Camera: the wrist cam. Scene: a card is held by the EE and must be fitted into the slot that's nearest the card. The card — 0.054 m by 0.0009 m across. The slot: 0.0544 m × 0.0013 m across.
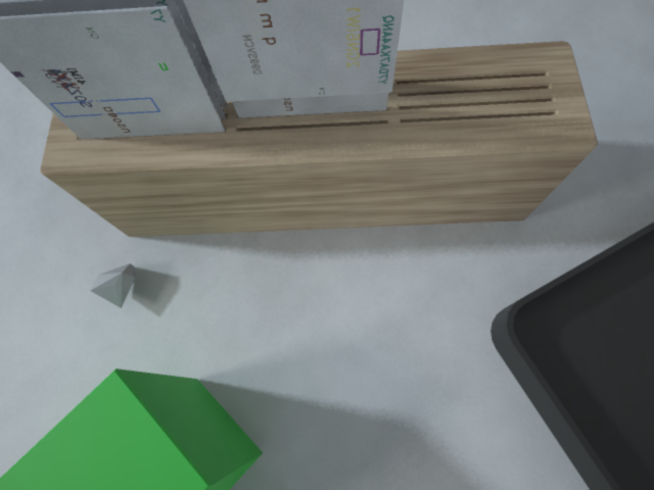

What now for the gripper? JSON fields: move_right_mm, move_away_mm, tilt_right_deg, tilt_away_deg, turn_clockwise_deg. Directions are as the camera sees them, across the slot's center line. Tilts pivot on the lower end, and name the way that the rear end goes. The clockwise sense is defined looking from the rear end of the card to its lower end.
{"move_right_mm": -0.1, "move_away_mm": 0.0, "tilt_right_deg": 0, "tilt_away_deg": 0, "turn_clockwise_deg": 0}
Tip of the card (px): (308, 96)
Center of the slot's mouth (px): (312, 124)
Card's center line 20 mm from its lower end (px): (301, 49)
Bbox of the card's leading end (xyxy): [230, 90, 387, 101]
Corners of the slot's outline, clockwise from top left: (239, 126), (385, 119), (385, 122), (239, 130)
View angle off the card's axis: 39 degrees
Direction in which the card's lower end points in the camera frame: [0.05, 0.34, 0.94]
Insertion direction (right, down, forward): [0.05, 0.34, 0.94]
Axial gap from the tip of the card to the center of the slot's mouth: 15 mm
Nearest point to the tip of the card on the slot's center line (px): (308, 96)
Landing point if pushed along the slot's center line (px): (312, 124)
